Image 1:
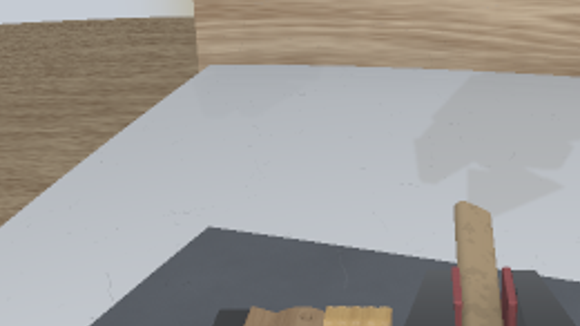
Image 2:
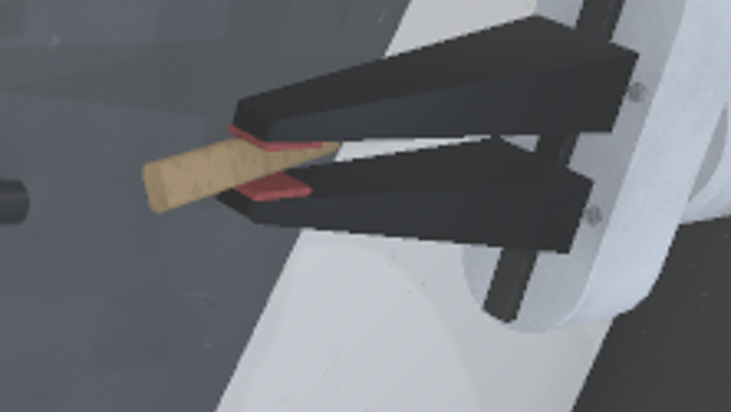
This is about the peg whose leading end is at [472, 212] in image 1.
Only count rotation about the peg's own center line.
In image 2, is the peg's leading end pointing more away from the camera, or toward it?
Toward
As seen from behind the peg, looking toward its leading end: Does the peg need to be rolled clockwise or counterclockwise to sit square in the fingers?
Counterclockwise
